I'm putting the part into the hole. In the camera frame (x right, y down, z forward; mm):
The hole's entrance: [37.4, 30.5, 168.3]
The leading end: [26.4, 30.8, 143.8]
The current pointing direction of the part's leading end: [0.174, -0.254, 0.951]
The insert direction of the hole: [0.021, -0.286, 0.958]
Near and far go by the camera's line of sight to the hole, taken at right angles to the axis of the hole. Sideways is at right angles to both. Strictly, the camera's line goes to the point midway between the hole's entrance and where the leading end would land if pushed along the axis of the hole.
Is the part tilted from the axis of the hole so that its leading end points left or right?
Right
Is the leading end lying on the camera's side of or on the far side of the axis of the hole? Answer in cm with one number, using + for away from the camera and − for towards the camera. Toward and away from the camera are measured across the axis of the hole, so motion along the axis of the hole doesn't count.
-1.00
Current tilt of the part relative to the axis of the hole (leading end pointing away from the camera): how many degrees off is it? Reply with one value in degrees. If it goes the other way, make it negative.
4.8
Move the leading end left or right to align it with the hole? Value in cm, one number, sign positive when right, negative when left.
0.73
